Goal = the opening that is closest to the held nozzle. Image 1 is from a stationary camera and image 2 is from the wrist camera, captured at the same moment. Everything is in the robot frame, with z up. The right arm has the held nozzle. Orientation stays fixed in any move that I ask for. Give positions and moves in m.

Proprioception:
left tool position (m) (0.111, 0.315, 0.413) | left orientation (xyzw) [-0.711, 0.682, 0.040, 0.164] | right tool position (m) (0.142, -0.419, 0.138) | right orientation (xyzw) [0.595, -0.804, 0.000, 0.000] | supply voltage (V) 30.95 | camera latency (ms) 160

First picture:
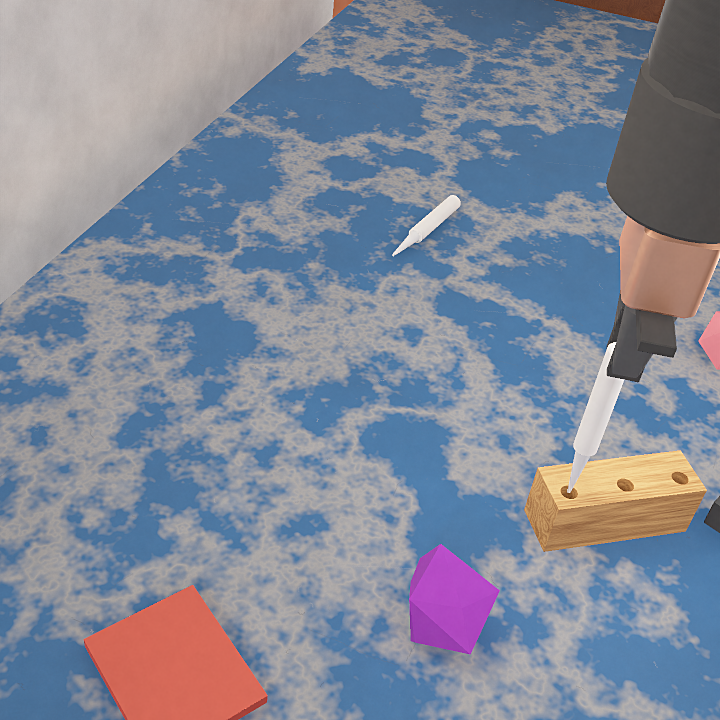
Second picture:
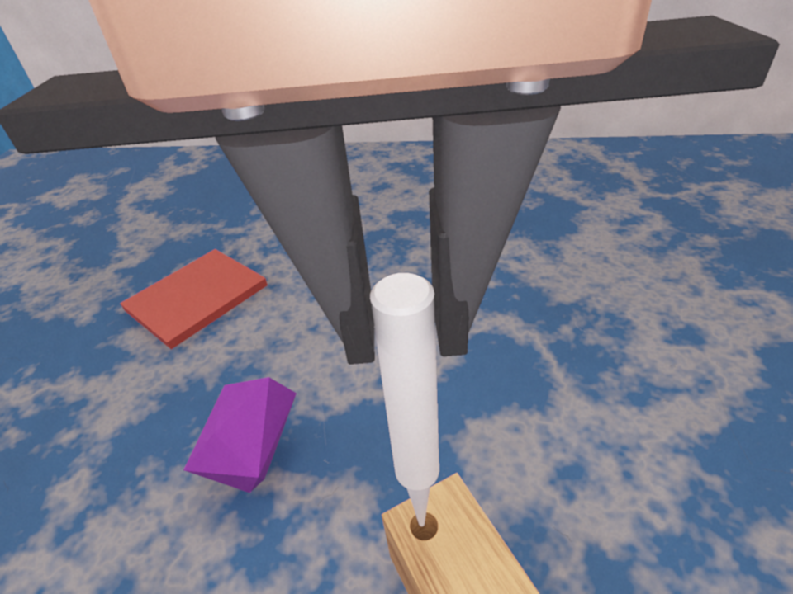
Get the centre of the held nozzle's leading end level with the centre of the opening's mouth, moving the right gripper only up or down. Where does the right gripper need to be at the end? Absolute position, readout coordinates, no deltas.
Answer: (0.142, -0.419, 0.137)

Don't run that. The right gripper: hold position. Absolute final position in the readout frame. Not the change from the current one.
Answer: (0.142, -0.419, 0.138)

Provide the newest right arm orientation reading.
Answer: [0.595, -0.804, 0.000, 0.000]
